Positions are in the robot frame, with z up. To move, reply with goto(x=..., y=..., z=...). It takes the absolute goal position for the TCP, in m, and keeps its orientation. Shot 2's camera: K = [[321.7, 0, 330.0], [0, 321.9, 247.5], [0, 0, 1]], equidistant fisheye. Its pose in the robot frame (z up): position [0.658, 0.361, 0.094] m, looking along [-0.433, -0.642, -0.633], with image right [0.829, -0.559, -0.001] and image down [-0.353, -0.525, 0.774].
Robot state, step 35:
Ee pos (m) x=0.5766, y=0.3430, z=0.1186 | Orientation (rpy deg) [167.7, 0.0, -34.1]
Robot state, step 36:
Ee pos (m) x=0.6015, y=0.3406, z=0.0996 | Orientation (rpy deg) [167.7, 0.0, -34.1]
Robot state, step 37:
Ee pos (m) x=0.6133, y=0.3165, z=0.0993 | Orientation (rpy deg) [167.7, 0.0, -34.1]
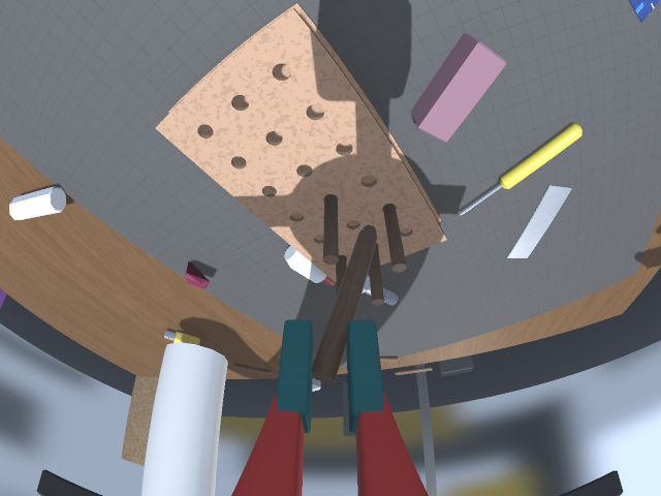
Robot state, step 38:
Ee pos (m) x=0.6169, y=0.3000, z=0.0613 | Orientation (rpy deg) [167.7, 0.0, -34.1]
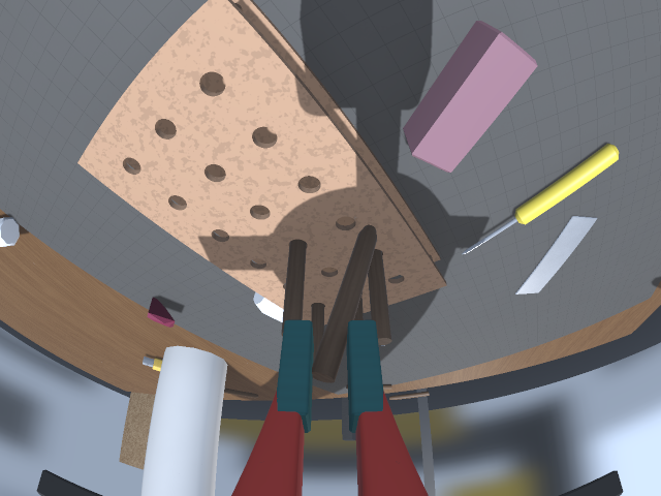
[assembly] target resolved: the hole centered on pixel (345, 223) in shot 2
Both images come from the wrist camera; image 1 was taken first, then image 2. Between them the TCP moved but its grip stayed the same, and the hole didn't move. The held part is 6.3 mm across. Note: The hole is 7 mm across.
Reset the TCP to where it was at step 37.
goto(x=0.6133, y=0.3165, z=0.0993)
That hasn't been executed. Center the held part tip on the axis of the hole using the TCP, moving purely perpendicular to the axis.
goto(x=0.6087, y=0.3015, z=0.0613)
